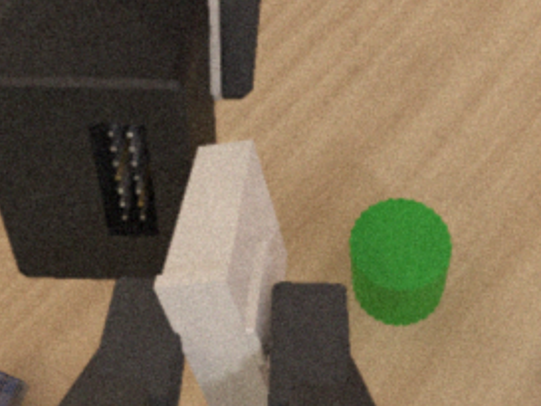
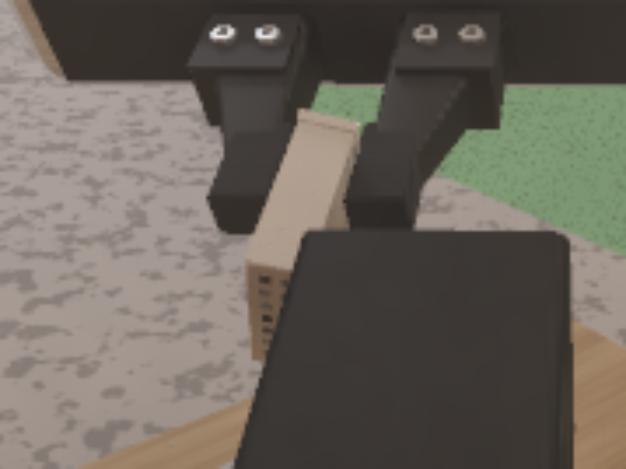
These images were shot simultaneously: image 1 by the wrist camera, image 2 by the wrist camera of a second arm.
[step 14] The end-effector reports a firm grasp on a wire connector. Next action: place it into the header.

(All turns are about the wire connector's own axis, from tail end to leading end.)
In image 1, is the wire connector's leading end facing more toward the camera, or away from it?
away

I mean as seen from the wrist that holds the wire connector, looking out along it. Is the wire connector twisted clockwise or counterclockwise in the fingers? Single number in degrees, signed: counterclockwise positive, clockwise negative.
14
